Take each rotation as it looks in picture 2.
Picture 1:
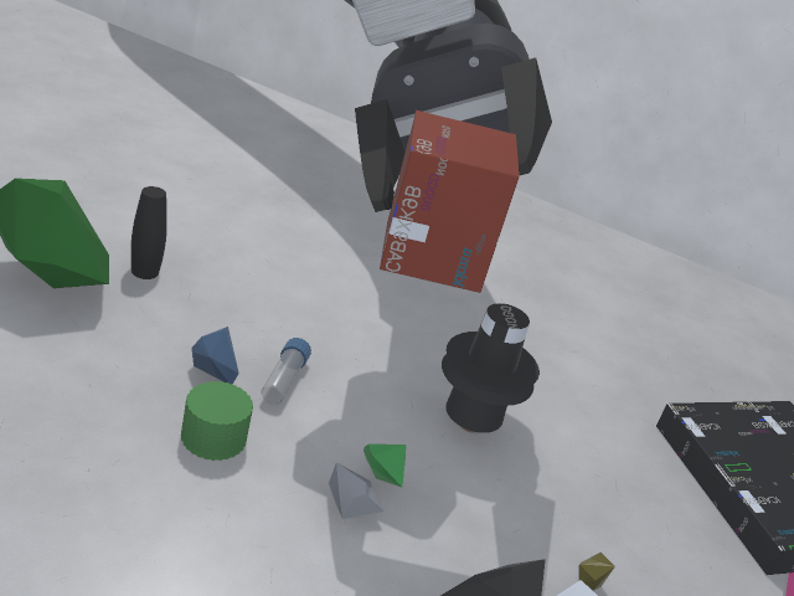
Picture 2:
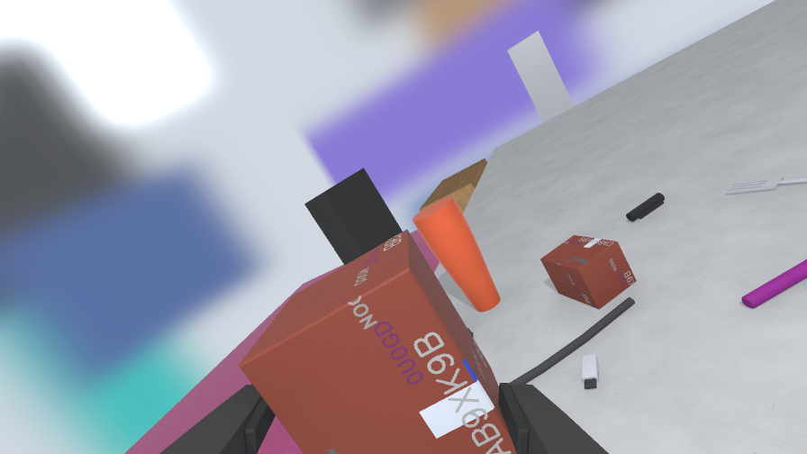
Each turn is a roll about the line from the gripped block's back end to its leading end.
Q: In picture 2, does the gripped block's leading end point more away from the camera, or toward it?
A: Away
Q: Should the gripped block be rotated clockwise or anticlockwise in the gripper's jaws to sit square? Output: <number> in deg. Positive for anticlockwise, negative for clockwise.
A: -30.8
